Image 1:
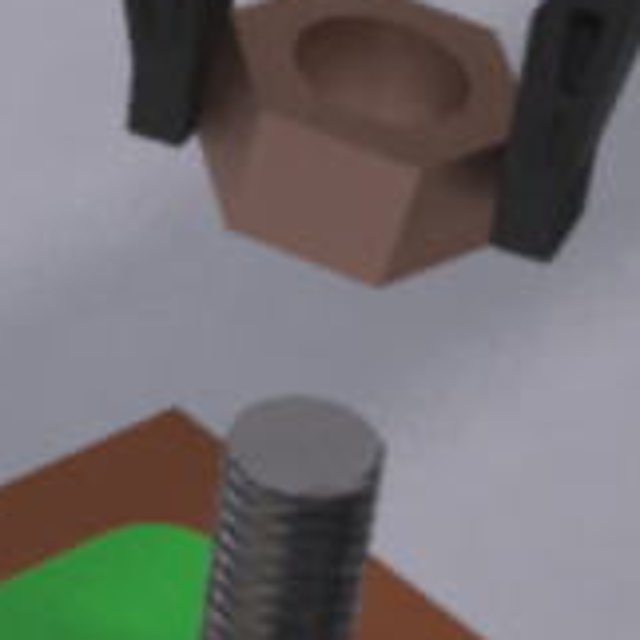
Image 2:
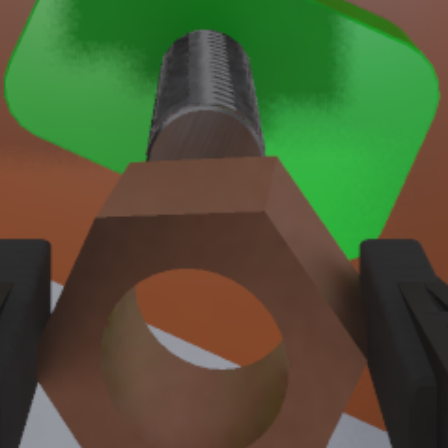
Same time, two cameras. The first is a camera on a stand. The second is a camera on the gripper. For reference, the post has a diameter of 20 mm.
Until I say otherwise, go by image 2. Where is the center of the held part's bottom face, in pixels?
[215, 287]
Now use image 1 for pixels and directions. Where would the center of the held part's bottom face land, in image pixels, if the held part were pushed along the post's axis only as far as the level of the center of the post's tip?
[304, 428]
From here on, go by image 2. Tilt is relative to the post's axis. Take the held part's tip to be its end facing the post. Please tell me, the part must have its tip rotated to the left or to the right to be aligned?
To the left.
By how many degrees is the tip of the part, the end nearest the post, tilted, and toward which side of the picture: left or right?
9° to the right
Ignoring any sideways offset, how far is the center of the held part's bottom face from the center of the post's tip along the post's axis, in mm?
35 mm
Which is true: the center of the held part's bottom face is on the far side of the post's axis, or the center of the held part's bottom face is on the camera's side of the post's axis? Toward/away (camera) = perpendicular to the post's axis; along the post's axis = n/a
far side
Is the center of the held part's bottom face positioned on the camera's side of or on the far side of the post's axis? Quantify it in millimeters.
2 mm to the far side
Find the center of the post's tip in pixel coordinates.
[205, 166]
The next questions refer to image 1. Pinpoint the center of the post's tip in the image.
[306, 440]
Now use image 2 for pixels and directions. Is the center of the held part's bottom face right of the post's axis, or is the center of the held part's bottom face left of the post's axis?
right
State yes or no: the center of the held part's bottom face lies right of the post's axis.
yes
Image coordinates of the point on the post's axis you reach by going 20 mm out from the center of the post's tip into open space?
[205, 218]
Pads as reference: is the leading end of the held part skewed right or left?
right
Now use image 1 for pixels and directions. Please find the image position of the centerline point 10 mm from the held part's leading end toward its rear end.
[365, 118]
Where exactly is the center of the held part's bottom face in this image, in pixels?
[341, 187]
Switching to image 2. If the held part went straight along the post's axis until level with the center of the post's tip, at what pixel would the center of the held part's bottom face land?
[213, 179]
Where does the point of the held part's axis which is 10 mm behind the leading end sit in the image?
[203, 329]
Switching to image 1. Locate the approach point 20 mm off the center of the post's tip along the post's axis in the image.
[327, 307]
